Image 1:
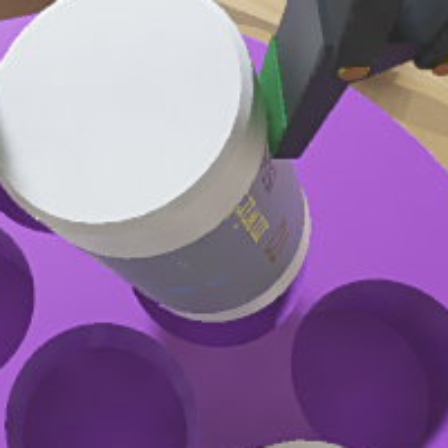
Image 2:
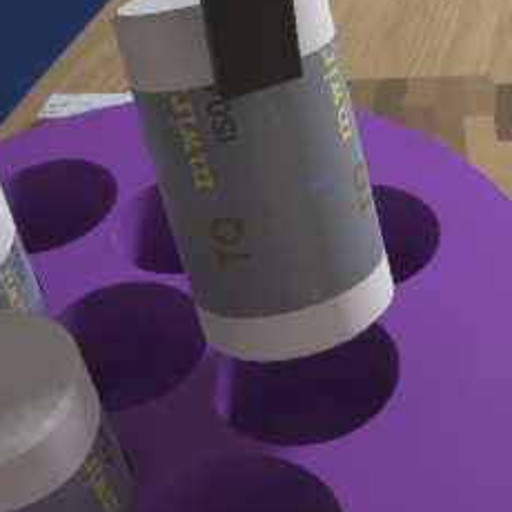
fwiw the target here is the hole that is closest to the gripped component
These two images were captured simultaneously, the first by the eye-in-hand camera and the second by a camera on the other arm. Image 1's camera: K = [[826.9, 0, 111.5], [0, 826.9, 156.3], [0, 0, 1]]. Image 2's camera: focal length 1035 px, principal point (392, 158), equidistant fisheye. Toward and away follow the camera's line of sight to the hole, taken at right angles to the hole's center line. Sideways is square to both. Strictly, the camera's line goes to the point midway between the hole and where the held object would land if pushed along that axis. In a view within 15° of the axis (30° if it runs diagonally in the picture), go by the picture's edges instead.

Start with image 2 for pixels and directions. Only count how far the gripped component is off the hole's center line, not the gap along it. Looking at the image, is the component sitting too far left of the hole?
No
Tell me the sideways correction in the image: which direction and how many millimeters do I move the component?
Left, 2.3 mm
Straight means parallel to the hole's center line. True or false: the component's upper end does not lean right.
true
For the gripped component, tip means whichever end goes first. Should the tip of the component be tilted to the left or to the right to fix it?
The tip should be tilted to the left.
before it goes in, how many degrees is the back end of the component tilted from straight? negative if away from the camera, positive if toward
-18°
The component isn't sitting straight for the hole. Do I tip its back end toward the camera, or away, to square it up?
Toward
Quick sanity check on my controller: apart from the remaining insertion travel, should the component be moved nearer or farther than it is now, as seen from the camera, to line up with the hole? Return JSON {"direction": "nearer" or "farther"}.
{"direction": "nearer"}
